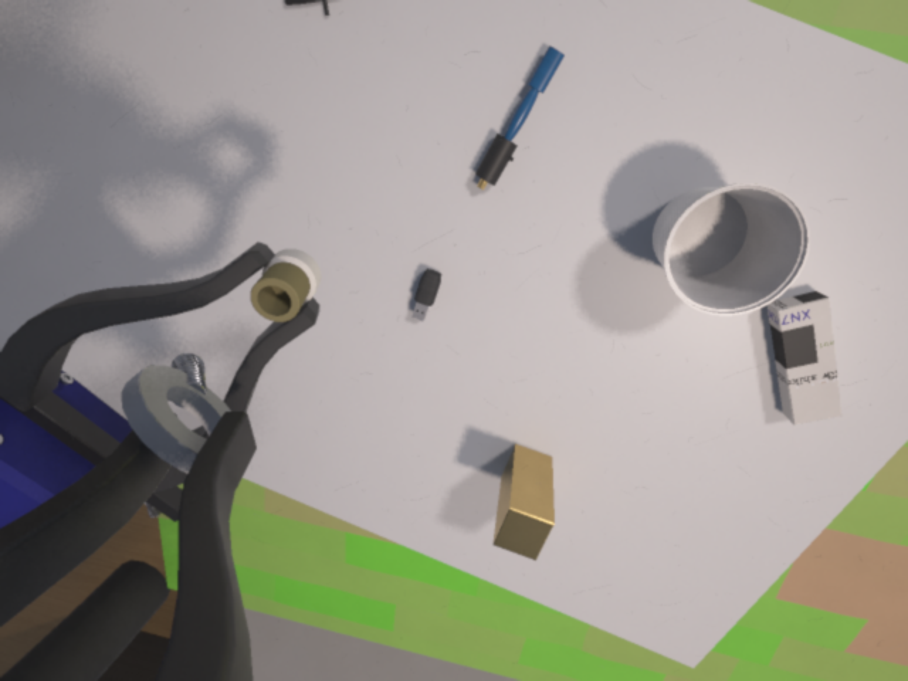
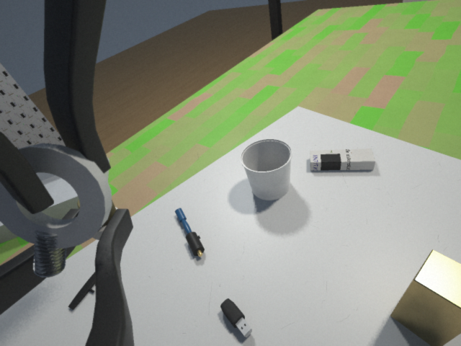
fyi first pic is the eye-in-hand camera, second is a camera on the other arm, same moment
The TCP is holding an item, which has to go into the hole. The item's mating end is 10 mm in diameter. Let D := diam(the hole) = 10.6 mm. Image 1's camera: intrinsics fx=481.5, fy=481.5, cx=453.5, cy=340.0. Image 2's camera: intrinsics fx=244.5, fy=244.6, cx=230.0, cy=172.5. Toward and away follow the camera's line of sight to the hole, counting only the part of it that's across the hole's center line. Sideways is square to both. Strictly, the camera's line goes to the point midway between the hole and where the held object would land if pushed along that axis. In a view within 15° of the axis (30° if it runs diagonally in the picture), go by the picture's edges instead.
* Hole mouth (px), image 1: [274, 301]
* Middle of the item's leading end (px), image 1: [187, 364]
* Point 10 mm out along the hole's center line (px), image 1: [263, 315]
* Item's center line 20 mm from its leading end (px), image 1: [189, 398]
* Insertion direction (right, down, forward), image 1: [0.00, -0.51, 0.86]
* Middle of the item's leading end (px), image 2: [49, 268]
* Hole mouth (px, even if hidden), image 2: [93, 198]
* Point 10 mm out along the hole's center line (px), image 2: [86, 184]
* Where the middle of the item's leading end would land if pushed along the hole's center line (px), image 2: [52, 271]
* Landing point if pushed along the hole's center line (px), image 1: [190, 361]

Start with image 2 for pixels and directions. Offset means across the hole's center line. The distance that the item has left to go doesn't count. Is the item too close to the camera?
Yes.

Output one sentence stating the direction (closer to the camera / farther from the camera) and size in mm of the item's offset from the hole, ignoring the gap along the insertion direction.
The item is 29 mm closer to the camera.

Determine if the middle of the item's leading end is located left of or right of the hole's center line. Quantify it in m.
0.027 m left

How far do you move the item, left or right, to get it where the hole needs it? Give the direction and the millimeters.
27 mm right

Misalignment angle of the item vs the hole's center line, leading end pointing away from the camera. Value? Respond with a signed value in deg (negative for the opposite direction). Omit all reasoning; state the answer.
-4

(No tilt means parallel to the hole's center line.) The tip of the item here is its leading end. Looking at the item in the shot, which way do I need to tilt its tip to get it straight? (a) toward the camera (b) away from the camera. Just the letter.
b
